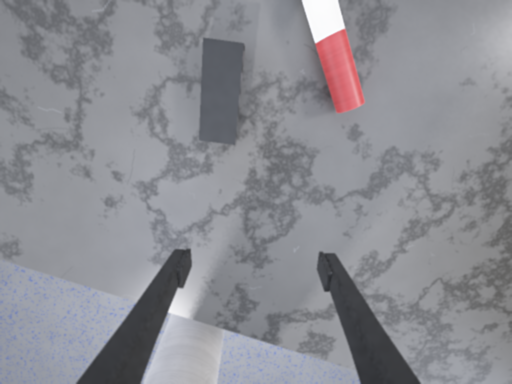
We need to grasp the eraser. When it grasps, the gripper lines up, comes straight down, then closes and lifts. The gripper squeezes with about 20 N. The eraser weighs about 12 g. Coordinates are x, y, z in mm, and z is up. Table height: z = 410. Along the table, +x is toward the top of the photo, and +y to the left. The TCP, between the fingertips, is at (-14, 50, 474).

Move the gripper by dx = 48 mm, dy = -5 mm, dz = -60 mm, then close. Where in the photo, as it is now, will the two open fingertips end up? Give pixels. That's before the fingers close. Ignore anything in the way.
(216, 137) and (311, 139)

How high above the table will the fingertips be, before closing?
4 mm

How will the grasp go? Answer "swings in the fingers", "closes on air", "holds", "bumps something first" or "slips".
bumps something first
